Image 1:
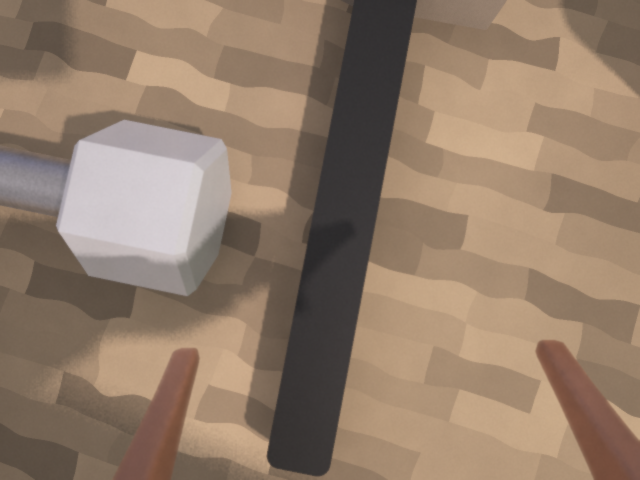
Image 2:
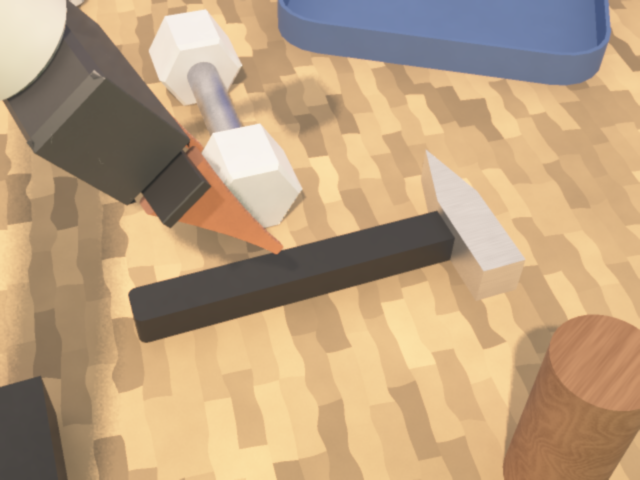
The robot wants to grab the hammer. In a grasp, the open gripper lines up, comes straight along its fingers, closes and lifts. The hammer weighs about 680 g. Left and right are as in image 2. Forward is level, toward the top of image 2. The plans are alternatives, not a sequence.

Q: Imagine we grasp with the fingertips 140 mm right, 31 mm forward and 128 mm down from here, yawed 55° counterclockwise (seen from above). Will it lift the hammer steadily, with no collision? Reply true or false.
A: false

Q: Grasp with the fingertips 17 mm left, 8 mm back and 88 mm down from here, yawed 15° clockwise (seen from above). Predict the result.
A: It swings in the fingers, since they grip too far from its center of mass.
